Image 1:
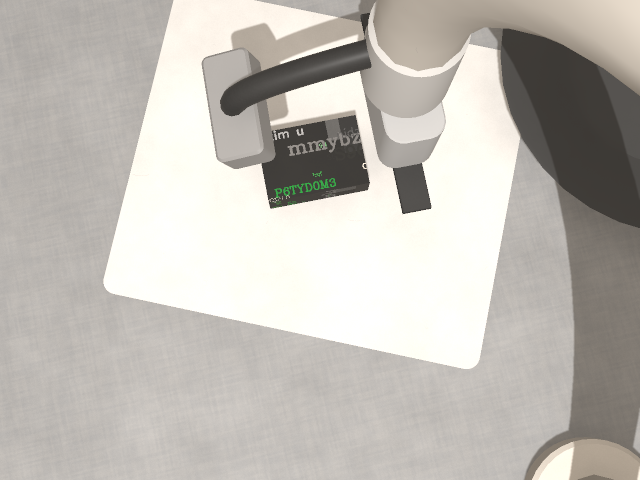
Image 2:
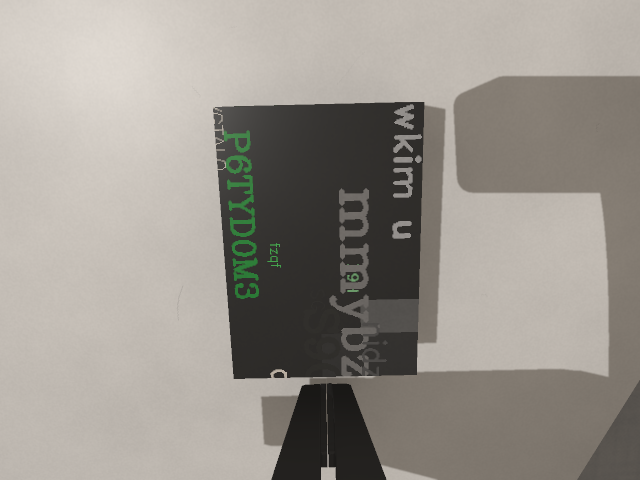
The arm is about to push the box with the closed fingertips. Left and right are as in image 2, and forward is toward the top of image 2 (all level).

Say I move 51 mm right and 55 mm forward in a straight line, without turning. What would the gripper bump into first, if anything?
The box
